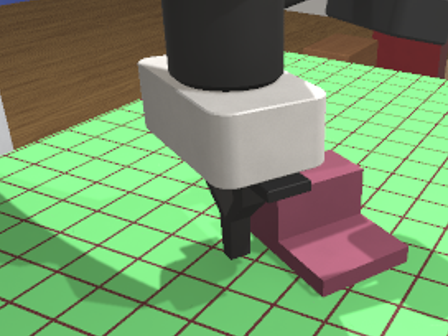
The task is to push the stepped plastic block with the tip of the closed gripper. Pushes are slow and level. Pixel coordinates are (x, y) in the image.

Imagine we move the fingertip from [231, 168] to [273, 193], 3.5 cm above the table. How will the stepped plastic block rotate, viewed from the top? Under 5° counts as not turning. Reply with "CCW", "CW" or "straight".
CCW
